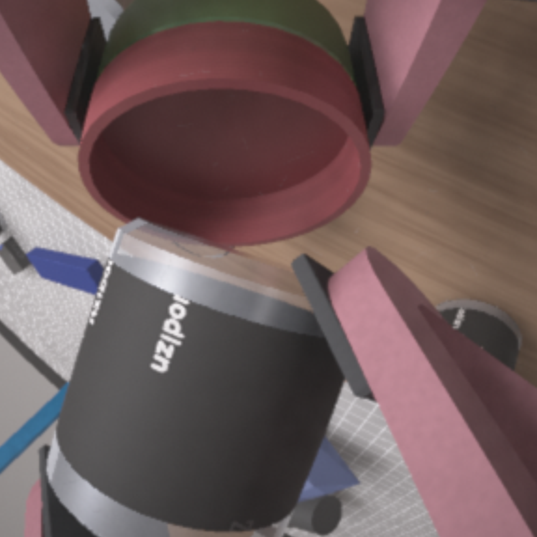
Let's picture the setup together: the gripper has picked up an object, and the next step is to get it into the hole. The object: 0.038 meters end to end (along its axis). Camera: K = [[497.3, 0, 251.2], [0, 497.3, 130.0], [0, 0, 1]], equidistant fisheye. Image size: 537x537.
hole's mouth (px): x=224, y=183
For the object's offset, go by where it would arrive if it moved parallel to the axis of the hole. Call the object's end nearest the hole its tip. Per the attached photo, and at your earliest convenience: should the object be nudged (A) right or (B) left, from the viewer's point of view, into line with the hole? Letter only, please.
B
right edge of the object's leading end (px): x=354, y=287
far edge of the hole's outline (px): x=226, y=243
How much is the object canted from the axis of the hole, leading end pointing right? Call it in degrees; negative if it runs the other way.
18.3
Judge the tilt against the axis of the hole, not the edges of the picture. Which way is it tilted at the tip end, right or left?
right
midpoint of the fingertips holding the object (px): x=204, y=394
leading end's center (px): x=248, y=255
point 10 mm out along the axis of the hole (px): x=223, y=244
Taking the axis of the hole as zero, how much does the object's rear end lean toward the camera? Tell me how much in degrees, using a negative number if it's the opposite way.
-26.4
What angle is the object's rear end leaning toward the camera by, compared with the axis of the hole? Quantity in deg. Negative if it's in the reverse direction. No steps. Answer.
-26.4
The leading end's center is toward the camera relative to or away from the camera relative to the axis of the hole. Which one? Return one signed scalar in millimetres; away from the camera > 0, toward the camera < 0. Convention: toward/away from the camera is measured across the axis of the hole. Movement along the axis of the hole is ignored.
-3
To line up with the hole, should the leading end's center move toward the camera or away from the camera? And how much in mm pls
away, 3 mm
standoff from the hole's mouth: 13 mm
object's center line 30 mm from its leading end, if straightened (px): x=252, y=493
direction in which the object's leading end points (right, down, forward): [0.31, -0.93, 0.22]
